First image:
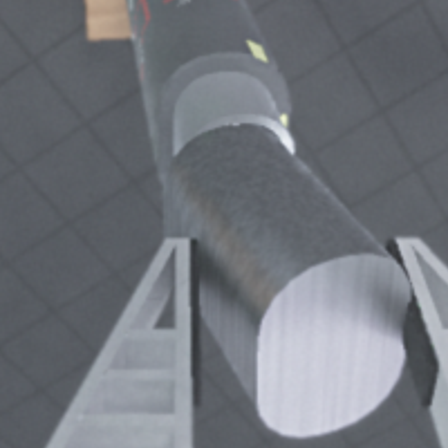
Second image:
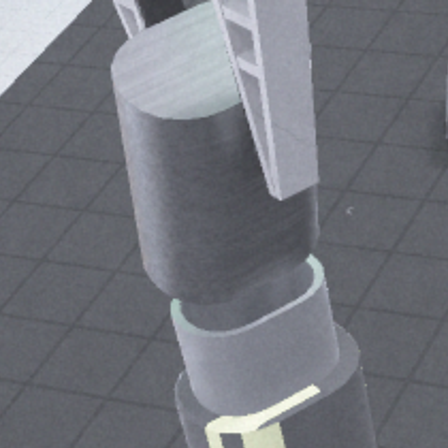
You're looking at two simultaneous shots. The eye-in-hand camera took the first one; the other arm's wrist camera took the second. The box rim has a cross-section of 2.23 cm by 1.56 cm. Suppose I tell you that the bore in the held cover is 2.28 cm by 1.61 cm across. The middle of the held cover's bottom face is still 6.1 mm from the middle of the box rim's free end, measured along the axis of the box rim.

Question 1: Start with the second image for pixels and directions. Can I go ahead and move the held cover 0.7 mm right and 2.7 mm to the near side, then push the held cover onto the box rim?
No. Tilt the held cover's back end 5° left and 11° to the far side, pivoting on its leading end. Then make that move, and push it straight on.
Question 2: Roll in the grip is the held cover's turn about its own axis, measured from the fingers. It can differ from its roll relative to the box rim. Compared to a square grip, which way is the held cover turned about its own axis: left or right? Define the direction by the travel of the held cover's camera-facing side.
right
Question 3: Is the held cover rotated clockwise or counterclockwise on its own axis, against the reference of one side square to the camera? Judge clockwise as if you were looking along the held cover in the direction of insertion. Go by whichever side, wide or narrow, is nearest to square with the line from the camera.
counterclockwise
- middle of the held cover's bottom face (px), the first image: (226, 205)
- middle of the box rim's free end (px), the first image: (238, 184)
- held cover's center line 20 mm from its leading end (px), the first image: (286, 286)
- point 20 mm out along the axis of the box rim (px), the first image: (264, 264)
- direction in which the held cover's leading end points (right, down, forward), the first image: [-0.33, -0.50, 0.80]
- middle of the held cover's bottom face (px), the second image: (231, 245)
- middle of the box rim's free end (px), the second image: (247, 290)
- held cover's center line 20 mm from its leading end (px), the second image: (219, 135)
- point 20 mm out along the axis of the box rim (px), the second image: (218, 168)
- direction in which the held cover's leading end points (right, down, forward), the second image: [0.01, 0.57, 0.82]
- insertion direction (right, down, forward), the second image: [0.14, 0.70, 0.70]
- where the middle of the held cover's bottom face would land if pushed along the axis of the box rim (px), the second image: (239, 280)
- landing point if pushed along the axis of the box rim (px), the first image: (219, 183)
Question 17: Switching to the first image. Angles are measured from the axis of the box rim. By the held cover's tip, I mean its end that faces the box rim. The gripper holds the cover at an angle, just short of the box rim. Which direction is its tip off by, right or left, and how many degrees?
Left, 12 degrees
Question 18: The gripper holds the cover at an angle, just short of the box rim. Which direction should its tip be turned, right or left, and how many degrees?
Right, 12 degrees
